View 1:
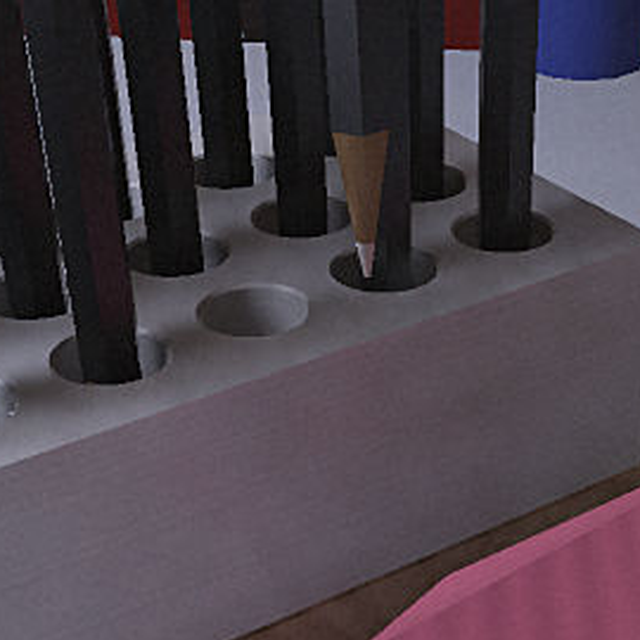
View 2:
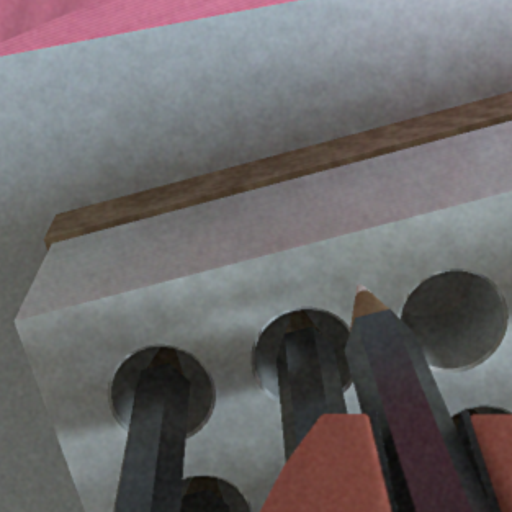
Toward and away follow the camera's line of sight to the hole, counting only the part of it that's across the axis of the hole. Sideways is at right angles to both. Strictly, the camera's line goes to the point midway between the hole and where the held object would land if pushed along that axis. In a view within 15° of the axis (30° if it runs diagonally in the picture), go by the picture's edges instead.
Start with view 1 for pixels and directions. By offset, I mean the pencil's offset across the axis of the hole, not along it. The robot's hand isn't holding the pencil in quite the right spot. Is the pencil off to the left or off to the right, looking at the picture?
It's off to the right.
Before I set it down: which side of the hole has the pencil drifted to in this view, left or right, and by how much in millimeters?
Right, 17.2 millimeters
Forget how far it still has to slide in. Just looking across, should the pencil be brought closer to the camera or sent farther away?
farther away
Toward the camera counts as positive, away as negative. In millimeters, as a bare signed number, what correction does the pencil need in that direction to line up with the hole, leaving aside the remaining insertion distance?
-3.2
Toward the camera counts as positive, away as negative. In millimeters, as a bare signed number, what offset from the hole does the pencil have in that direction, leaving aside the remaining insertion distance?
3.2
